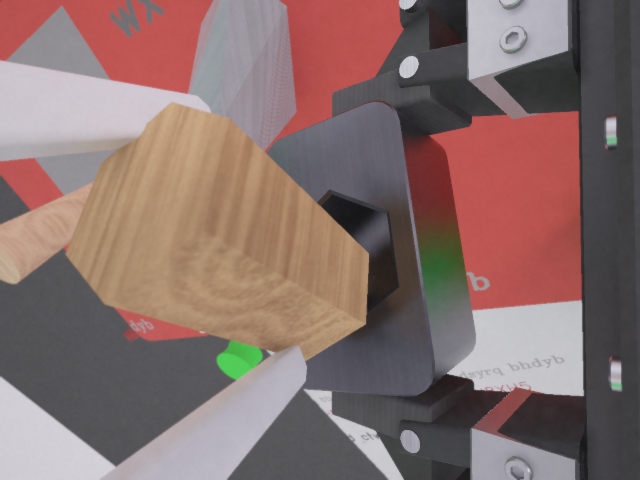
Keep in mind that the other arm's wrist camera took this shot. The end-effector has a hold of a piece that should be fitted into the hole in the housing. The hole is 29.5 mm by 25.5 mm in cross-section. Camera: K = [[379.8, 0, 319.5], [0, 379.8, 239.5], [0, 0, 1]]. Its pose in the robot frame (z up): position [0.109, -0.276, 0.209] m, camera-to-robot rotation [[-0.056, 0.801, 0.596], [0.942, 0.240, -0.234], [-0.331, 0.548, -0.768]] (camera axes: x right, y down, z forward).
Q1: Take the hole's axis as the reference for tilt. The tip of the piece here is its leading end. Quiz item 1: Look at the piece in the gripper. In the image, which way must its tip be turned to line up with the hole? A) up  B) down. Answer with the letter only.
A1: A

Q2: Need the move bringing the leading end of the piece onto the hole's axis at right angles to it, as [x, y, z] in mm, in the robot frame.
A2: [-6.8, 0.9, -3.8]

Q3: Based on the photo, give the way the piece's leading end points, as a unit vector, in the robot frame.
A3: [0.76, 0.36, -0.55]

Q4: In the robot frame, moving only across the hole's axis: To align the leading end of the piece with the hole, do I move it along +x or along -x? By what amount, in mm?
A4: 7 mm -x

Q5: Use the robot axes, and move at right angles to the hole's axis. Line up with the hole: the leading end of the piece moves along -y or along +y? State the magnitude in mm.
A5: 1 mm +y

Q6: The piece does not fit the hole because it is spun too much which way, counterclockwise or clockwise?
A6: clockwise

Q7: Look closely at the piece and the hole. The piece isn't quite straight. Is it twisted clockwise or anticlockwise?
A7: clockwise

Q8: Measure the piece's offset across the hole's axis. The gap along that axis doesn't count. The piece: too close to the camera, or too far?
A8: Too far

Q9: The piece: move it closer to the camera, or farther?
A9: Closer

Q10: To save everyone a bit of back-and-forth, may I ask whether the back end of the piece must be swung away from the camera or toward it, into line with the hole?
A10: Away

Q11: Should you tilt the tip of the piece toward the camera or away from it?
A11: toward

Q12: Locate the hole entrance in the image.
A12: x=337, y=257

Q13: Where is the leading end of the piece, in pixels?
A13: x=312, y=290

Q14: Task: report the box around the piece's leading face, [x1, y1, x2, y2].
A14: [262, 232, 368, 356]

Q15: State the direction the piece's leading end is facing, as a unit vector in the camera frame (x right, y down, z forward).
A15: [0.48, 0.39, 0.79]

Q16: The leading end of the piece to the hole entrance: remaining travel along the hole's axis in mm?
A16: 5 mm

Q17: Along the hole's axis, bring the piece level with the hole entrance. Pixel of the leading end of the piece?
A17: x=326, y=289
